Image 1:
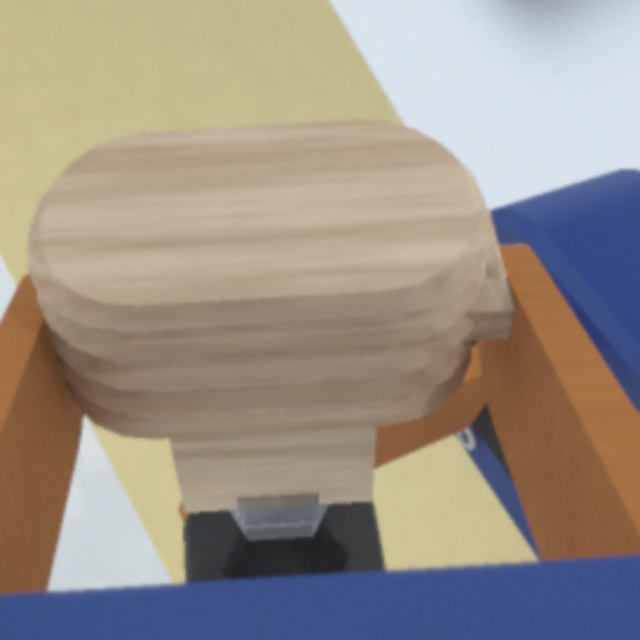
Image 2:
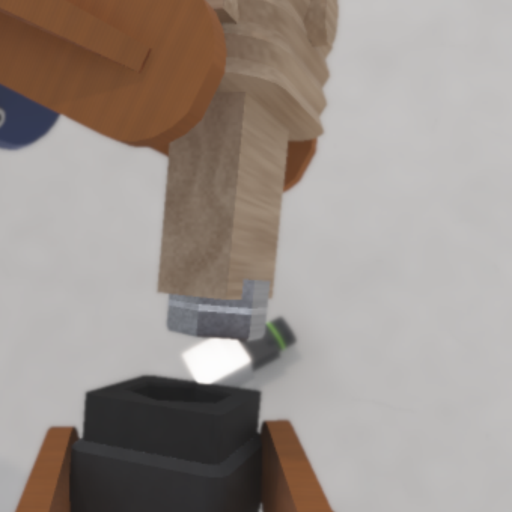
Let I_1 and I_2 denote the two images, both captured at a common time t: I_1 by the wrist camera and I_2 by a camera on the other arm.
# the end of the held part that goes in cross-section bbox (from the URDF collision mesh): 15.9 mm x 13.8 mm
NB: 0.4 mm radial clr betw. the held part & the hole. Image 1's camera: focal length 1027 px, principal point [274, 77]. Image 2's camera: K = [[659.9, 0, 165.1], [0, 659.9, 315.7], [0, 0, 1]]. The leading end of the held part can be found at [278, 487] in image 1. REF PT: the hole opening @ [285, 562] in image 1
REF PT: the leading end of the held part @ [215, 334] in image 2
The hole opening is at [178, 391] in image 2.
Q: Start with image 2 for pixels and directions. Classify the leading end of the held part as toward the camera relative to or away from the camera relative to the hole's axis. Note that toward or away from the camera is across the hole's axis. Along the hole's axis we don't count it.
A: Toward
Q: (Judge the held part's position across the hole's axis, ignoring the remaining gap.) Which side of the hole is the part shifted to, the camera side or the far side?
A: The camera side, 2 mm.
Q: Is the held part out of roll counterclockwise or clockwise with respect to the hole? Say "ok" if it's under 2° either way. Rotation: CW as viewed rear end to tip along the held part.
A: Clockwise
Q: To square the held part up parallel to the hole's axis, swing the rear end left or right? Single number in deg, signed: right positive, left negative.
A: 0
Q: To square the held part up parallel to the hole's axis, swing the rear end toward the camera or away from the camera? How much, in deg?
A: 0°
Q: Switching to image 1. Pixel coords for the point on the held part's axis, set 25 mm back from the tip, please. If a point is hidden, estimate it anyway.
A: [270, 382]
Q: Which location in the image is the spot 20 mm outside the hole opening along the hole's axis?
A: [280, 492]
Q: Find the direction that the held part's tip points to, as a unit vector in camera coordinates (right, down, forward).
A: [0.04, 0.74, 0.68]
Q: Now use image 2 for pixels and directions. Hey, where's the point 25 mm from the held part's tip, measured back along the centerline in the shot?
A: [230, 175]
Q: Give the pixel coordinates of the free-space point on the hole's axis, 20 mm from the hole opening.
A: [188, 269]
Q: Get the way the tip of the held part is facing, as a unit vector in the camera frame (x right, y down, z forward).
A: [-0.09, 0.99, 0.07]
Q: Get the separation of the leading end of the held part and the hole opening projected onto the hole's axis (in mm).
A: 10
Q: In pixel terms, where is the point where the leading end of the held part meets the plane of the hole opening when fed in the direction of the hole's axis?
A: [210, 396]
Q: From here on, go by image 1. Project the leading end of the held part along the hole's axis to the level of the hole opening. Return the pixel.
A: [280, 521]
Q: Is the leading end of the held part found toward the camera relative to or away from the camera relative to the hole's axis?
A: Away
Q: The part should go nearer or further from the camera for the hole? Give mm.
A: Nearer, 5 mm.
